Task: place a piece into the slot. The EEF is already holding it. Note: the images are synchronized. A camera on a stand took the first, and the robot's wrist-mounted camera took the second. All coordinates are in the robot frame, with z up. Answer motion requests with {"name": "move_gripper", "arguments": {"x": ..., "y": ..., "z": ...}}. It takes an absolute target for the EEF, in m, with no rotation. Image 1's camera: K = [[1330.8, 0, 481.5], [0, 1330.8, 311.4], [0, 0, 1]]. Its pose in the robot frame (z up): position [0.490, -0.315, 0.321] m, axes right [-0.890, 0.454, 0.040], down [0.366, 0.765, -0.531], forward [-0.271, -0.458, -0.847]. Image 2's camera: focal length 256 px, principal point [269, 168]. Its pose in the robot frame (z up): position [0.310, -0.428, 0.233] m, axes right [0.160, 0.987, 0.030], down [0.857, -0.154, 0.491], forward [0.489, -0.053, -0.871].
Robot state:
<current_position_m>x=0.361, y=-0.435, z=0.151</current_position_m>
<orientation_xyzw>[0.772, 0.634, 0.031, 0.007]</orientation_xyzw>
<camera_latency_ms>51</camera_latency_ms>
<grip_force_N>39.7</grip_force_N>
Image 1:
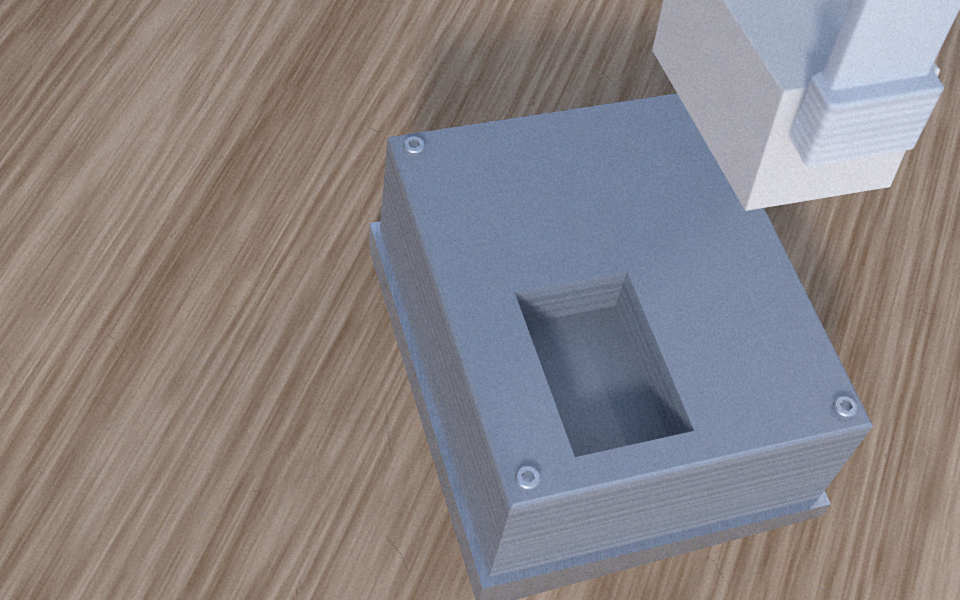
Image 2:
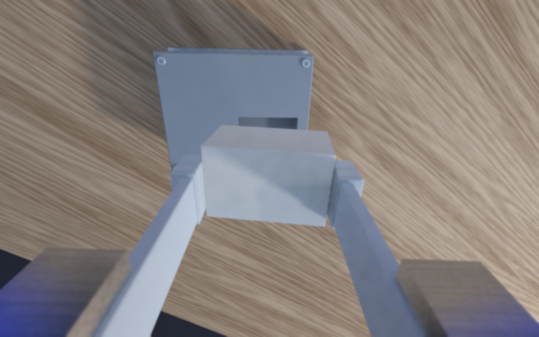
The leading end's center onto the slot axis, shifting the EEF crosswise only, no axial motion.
{"name": "move_gripper", "arguments": {"x": 0.377, "y": -0.438, "z": 0.152}}
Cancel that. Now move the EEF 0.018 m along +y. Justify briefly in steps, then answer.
Now at x=0.361, y=-0.435, z=0.151
Move by x=0.000, y=0.018, z=0.000
x: 0.361 + 0.000 = 0.361
y: -0.435 + 0.018 = -0.417
z: 0.151 + 0.000 = 0.151
So: {"name": "move_gripper", "arguments": {"x": 0.361, "y": -0.417, "z": 0.151}}
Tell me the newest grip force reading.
39.7 N
